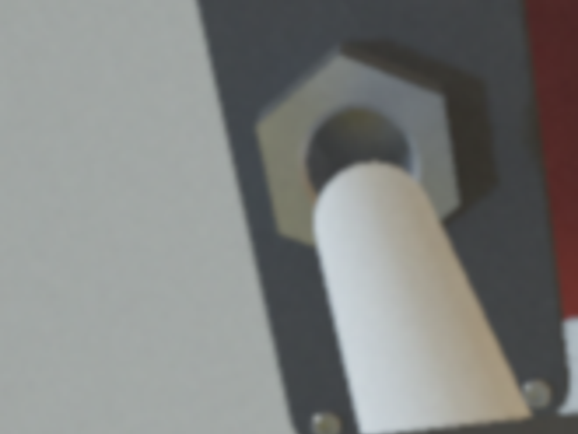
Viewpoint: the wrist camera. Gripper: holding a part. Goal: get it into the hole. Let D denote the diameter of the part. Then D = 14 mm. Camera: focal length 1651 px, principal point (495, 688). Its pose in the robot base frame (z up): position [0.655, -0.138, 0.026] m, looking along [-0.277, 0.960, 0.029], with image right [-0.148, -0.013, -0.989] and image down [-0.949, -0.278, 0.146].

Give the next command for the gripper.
Swing the part's tail end 6° left, pivoting on its leading end. Move the part 2 mm left and 1 mm down in the image. Then slide it straight in.

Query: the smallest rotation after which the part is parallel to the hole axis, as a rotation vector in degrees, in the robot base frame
[-6, 2, -1]

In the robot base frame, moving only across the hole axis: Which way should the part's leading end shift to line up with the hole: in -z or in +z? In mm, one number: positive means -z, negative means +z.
-2

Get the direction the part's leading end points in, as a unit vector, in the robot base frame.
[0.26, 0.96, 0.10]

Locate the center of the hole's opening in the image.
(359, 166)

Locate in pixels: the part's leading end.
(374, 223)

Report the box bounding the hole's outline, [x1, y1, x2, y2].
[305, 110, 413, 219]

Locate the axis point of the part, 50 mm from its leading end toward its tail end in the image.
(423, 363)

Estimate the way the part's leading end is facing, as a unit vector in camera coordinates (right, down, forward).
[-0.15, -0.50, 0.85]

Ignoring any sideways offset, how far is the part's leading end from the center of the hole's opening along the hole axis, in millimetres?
Unclear when looking along the axis: roughly 19 to 43 mm. A side view would help.

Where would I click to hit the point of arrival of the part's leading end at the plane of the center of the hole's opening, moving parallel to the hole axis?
(375, 162)
